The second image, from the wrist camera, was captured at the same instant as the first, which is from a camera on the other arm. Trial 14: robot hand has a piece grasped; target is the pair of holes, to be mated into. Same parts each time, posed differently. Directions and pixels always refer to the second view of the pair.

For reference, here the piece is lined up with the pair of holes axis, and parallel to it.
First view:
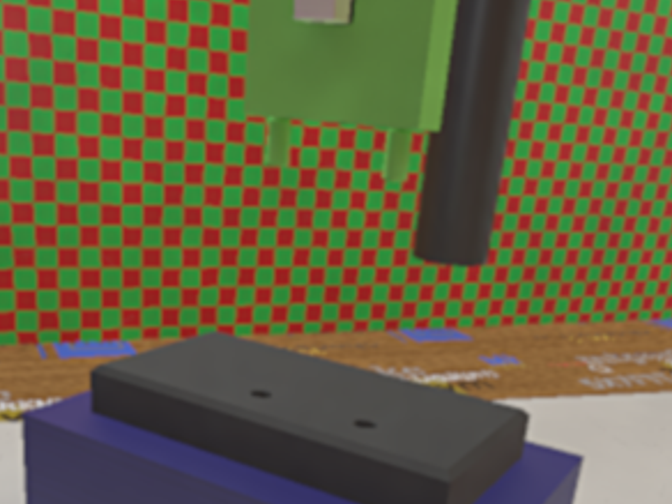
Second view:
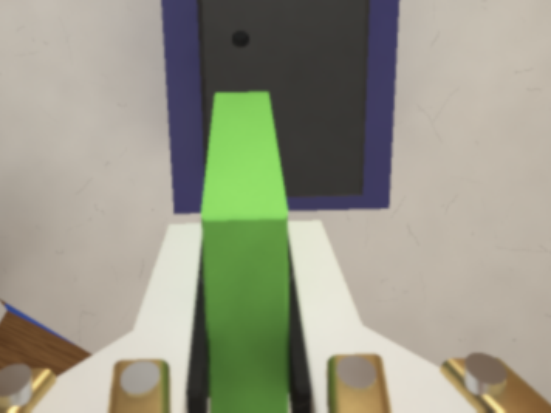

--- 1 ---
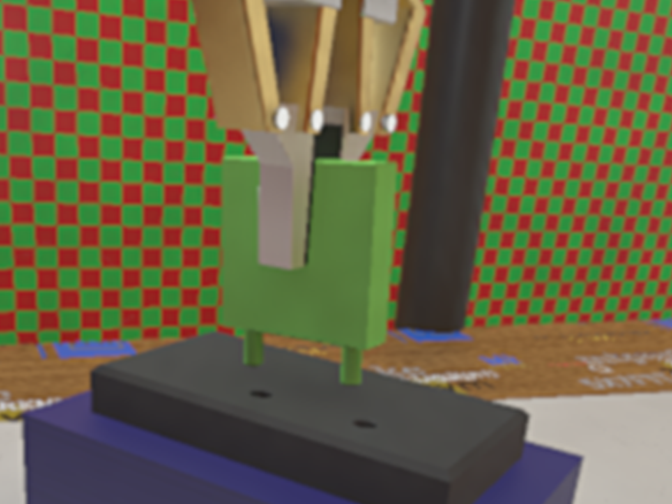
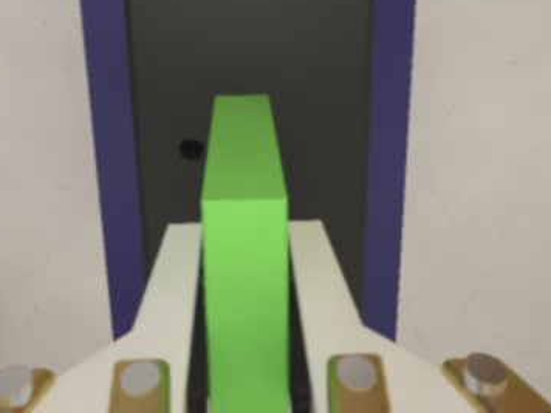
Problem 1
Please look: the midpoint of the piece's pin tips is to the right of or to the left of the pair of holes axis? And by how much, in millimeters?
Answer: 11.5 mm right
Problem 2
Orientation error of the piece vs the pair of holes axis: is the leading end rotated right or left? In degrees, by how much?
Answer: 0°
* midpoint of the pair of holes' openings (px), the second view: [194, 208]
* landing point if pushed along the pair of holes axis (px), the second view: [243, 165]
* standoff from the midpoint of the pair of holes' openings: 3.9 mm

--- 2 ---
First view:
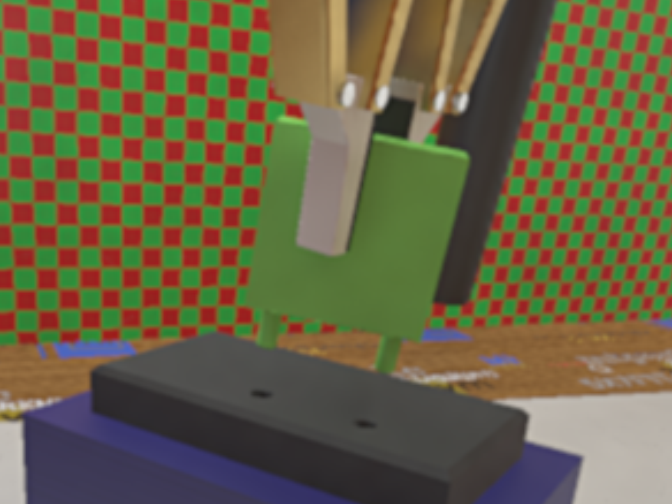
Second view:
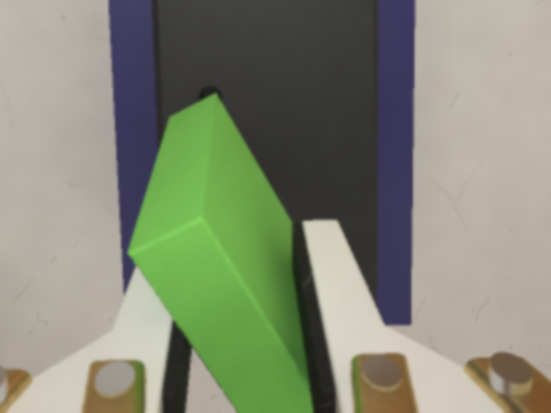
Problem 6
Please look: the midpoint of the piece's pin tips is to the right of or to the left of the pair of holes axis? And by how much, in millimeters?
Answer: 8.0 mm right
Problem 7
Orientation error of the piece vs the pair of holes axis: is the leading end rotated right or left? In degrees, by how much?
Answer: 0°
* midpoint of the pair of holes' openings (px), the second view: [212, 158]
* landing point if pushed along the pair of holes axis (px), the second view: [243, 150]
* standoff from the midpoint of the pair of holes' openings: 11.6 mm

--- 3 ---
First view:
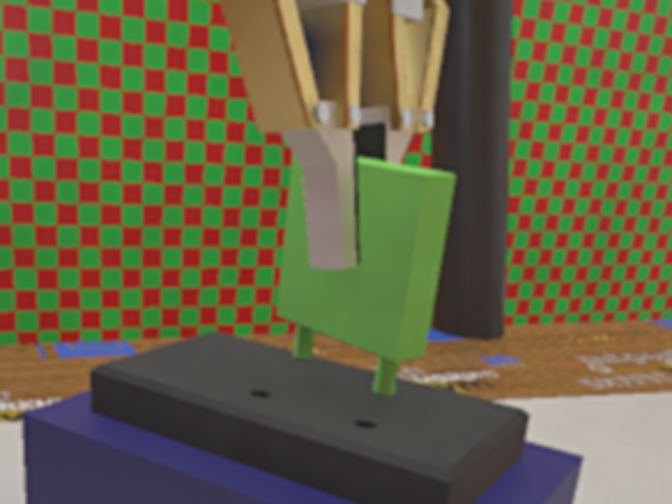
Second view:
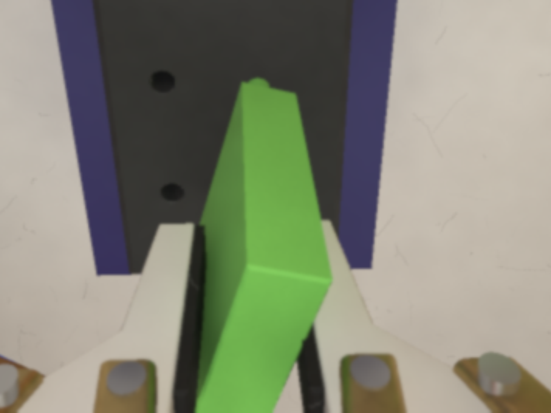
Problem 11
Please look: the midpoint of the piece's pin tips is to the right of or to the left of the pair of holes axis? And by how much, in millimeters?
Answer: 17.4 mm right
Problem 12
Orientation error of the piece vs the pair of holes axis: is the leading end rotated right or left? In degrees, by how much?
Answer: 0°
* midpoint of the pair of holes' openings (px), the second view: [167, 140]
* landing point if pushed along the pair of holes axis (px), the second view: [239, 133]
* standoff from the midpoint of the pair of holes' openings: 4.8 mm

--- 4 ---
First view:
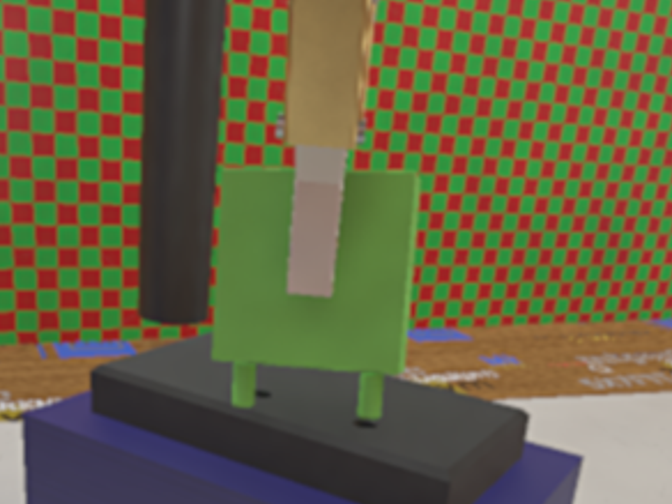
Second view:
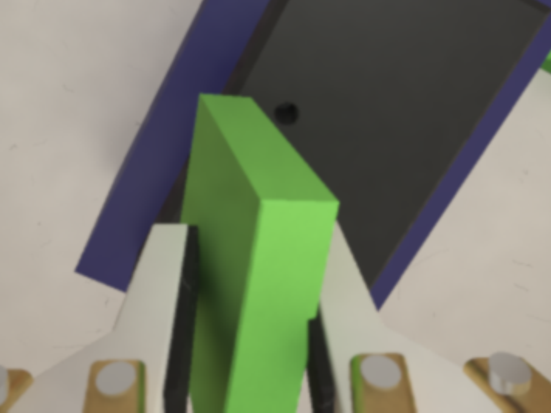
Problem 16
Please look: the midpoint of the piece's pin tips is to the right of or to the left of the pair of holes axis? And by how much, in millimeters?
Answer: 13.5 mm left
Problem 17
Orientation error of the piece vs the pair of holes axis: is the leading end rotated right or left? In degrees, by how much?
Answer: 14° left
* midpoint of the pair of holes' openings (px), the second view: [255, 169]
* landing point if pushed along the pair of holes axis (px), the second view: [201, 165]
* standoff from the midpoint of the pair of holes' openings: 3.7 mm
